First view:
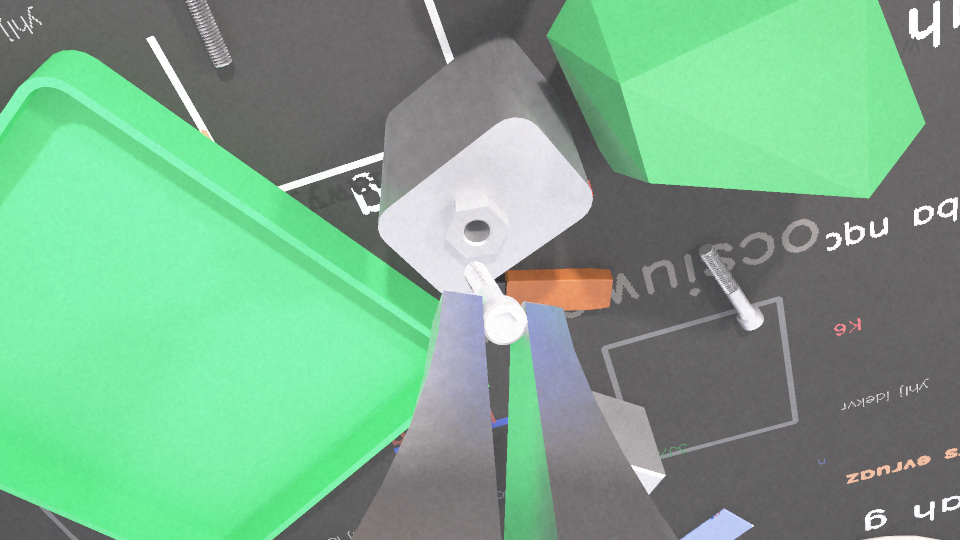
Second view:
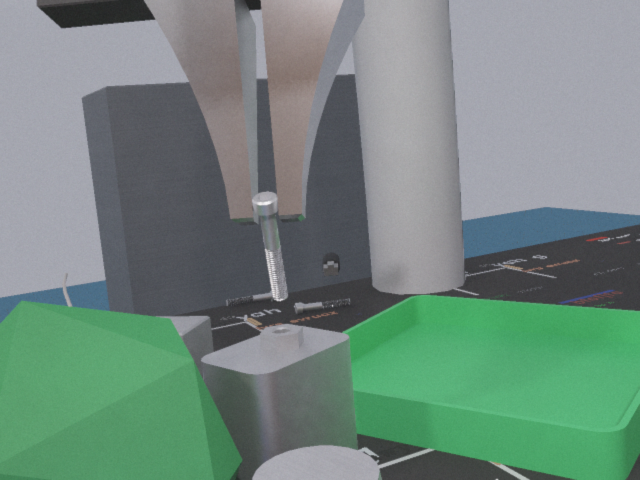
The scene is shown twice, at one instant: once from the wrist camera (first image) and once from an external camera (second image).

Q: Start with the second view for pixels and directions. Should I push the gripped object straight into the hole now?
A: No. Swing the gripped object's back end 3 degrees right and 22 degrees away from the camera, pivoting on its tip. Move the gripped object 0.7 mm left and 3.6 mm towards the camera. Then guide it straight in.
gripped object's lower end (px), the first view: (475,272)
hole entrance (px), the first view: (477,232)
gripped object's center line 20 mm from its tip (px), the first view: (490,298)
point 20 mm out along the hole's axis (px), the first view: (483,287)
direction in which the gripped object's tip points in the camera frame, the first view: [-0.14, -0.23, 0.96]
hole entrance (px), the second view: (281,330)
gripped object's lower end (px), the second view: (280,296)
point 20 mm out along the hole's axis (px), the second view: (275,268)
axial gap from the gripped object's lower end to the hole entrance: 10.1 mm
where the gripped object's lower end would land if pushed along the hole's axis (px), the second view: (283,326)
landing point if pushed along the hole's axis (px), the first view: (472,246)
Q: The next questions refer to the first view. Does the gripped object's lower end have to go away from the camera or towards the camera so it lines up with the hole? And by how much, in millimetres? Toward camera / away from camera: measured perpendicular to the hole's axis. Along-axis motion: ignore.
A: 3.4 mm towards
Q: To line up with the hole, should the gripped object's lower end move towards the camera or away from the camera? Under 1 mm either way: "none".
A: towards
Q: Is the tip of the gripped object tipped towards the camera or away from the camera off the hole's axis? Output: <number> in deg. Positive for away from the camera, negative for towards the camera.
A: 21
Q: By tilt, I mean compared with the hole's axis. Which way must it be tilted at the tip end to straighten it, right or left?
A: right
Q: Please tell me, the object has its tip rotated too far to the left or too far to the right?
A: Too far to the left.
